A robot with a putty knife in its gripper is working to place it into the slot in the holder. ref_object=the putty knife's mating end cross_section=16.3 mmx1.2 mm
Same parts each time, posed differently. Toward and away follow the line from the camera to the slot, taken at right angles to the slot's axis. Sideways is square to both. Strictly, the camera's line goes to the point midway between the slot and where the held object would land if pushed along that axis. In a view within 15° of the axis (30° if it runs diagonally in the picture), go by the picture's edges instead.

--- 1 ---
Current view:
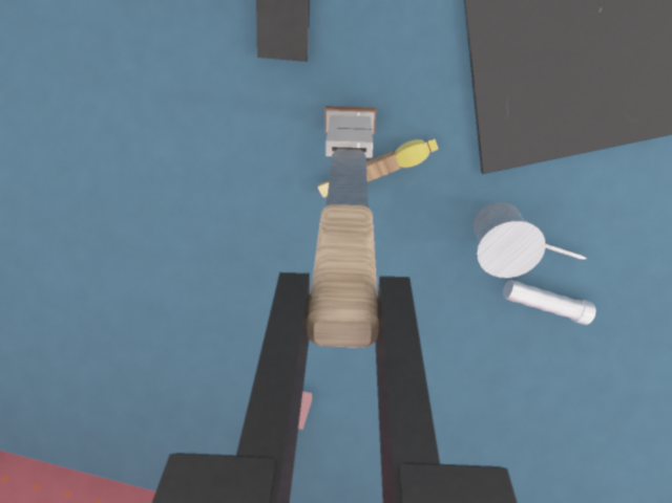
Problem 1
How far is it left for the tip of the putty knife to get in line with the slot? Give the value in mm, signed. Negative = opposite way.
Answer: 0.0
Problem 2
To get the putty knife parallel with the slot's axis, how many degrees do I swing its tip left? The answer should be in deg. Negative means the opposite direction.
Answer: 0.0
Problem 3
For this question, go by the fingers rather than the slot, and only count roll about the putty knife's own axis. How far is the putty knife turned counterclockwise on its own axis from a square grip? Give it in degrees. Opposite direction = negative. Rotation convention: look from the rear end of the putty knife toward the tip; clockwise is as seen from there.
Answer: 0.0
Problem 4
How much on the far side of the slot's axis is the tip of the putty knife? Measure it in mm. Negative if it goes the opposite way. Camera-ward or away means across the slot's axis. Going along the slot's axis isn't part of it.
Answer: 0.0
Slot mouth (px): (349, 149)
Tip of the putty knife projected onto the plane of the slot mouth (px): (349, 149)

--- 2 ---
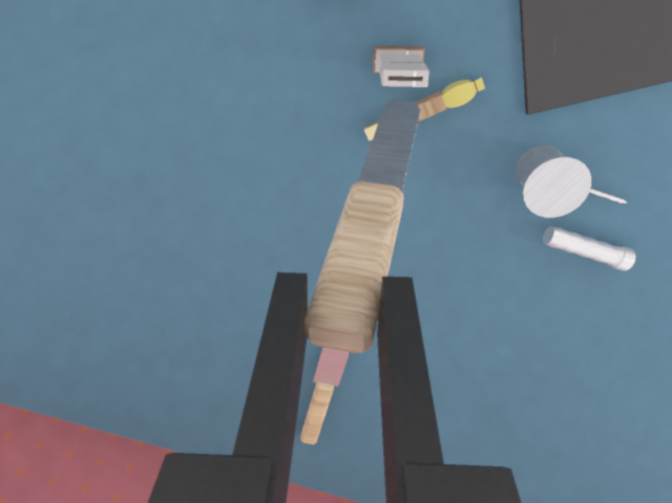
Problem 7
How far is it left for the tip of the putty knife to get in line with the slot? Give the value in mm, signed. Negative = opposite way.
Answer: -2.8
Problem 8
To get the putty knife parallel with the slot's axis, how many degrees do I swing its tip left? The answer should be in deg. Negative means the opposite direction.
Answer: 11.3
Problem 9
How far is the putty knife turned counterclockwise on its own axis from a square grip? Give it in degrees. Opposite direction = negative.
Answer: 1.2
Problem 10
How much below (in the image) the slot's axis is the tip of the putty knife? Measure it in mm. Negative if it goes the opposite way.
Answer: 3.5
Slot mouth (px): (405, 78)
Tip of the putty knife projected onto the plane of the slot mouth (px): (399, 85)

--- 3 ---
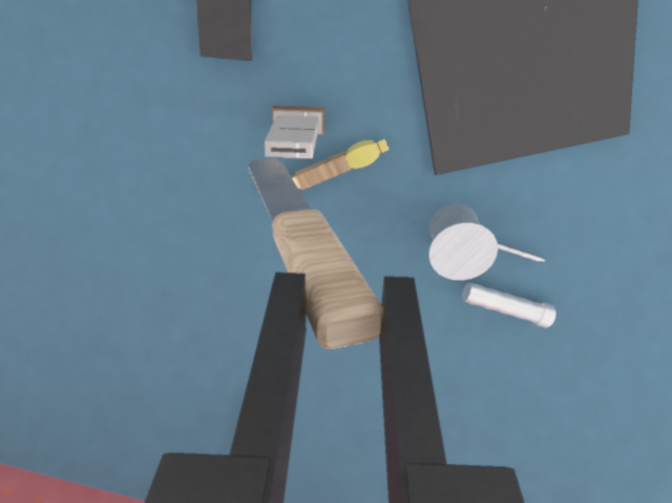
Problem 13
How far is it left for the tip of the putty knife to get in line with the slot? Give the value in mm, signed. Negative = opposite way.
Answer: -9.6
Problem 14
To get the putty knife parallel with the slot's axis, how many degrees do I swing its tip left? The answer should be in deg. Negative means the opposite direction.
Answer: -17.0
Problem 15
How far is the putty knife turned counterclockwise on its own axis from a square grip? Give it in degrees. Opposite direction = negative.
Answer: 0.3
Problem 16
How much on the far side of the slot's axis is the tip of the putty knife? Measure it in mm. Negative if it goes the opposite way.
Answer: 9.3
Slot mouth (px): (288, 150)
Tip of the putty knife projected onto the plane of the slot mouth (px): (263, 158)

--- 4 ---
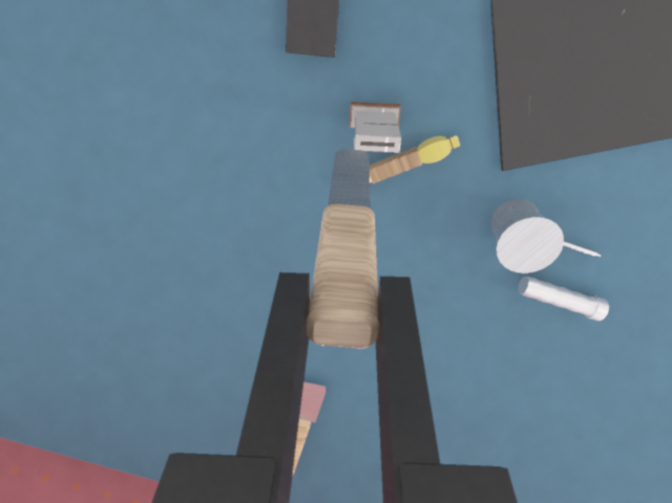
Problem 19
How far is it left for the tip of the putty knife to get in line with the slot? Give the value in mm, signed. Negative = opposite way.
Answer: -12.7
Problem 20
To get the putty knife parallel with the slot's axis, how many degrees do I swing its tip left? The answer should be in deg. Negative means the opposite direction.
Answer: 0.7
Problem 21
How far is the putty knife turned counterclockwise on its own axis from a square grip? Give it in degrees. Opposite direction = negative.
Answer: -2.9
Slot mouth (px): (377, 144)
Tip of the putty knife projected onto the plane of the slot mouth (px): (352, 145)

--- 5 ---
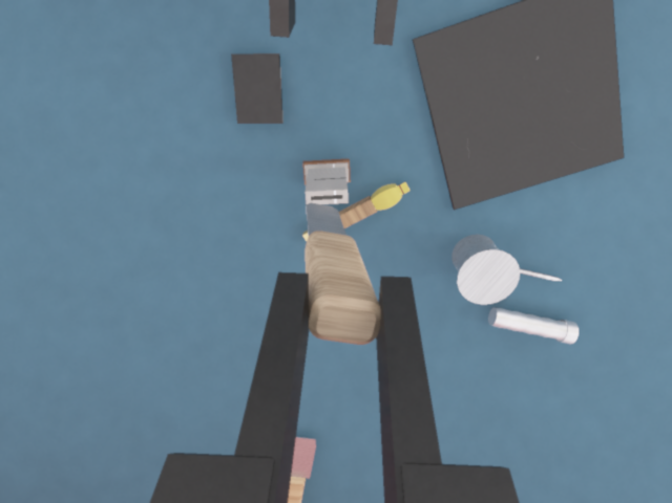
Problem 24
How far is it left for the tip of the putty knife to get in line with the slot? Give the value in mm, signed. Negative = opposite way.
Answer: -2.9
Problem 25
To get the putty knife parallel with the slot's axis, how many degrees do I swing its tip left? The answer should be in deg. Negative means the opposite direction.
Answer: -3.2
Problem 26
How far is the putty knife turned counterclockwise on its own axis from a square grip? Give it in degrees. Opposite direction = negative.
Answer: -9.9
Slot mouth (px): (326, 197)
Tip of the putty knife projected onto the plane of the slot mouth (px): (321, 197)

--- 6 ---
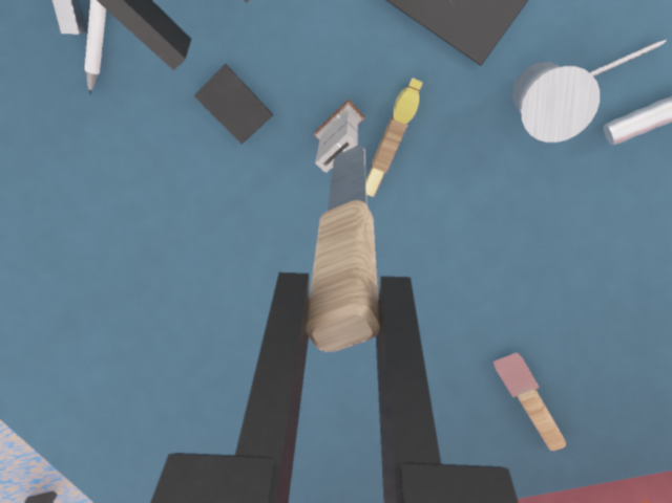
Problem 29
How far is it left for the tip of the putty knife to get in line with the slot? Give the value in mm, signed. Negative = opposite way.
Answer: 6.4
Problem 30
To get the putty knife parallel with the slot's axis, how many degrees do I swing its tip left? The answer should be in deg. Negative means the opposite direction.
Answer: 0.0
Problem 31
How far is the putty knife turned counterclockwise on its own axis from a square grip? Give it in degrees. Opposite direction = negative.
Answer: 26.8
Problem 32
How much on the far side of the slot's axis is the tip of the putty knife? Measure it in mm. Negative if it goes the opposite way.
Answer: -6.8
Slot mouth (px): (336, 154)
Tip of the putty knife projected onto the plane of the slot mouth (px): (349, 142)

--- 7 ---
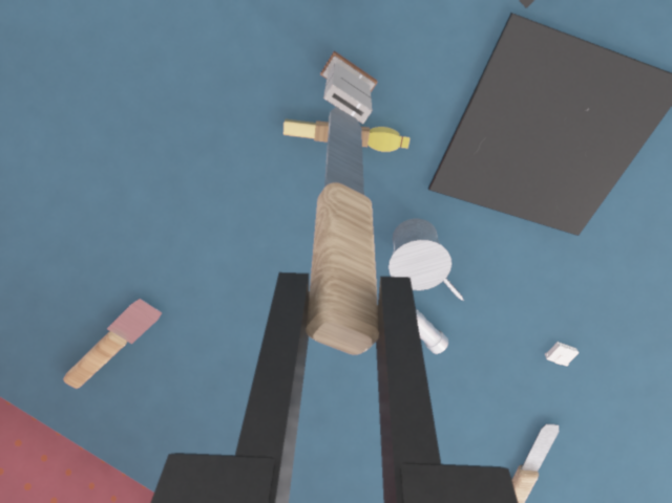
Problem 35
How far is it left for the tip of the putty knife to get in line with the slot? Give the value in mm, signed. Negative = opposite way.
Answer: -0.9
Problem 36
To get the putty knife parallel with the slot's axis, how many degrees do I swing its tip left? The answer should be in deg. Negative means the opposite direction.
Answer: -0.8
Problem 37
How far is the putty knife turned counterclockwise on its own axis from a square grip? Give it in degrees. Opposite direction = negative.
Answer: -29.3
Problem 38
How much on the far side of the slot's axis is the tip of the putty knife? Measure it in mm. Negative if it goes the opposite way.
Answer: 1.5
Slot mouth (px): (348, 104)
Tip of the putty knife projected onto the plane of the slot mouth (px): (346, 107)

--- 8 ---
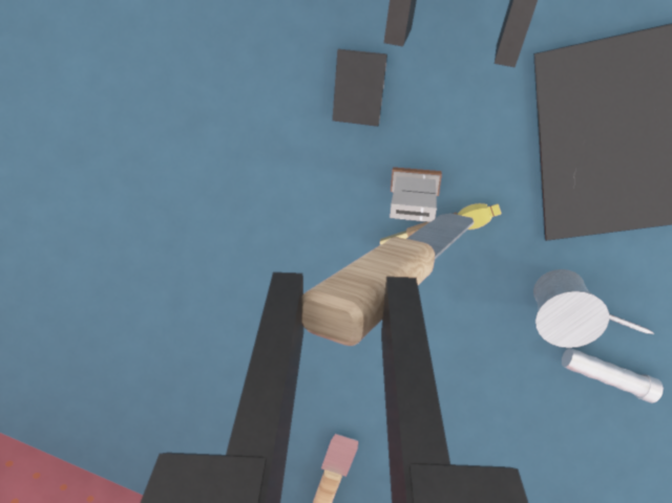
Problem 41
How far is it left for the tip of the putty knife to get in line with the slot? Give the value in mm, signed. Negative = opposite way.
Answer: 23.8
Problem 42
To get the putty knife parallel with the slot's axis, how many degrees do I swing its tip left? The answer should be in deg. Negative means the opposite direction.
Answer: 17.1
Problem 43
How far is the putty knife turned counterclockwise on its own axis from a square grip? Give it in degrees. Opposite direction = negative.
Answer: -3.3
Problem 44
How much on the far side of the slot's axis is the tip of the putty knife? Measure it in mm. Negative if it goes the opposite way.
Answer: -0.4
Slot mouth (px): (412, 213)
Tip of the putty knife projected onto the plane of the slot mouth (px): (460, 210)
